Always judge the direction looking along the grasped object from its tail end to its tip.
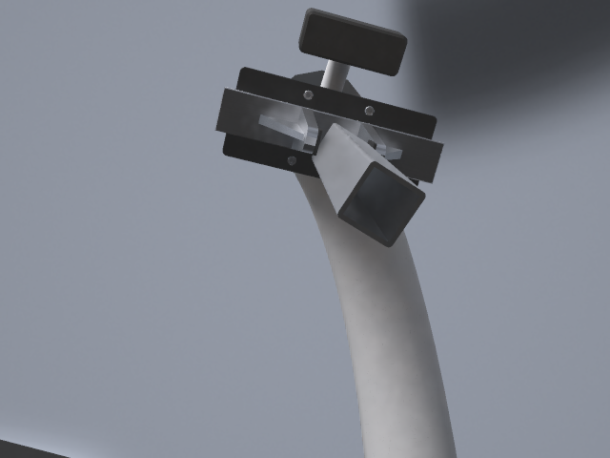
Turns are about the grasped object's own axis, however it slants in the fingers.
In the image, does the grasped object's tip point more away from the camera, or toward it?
Toward
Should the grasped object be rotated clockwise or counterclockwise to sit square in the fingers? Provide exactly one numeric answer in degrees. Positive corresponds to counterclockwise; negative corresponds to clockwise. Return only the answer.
-18
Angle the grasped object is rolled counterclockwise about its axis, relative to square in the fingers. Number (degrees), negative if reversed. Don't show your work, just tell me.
18
